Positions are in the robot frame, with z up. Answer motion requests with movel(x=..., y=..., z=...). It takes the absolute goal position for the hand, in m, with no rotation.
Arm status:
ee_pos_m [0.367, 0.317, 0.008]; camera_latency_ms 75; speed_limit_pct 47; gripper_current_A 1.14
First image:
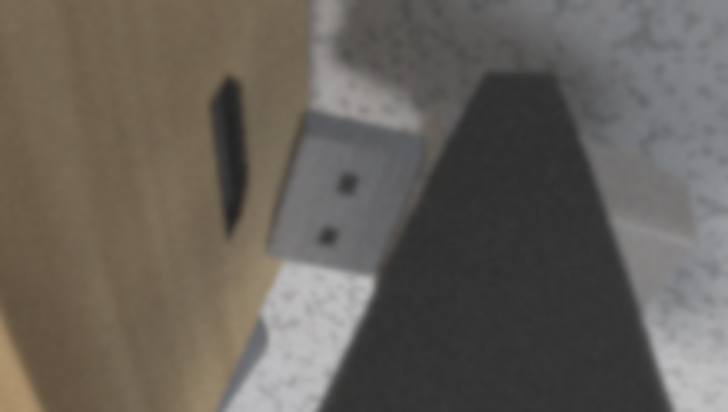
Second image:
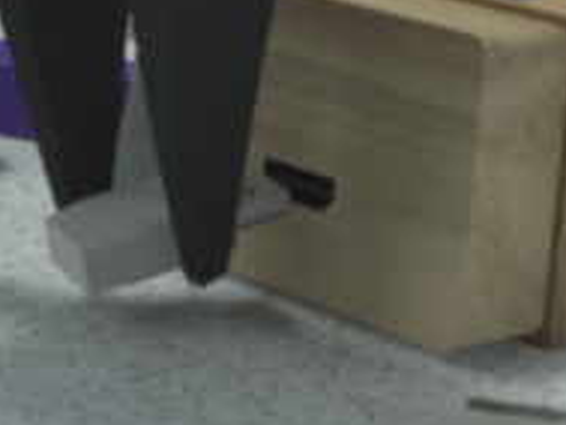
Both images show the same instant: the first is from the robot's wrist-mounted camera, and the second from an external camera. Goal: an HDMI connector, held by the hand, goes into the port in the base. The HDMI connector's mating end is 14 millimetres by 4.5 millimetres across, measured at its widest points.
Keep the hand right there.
movel(x=0.367, y=0.317, z=0.008)
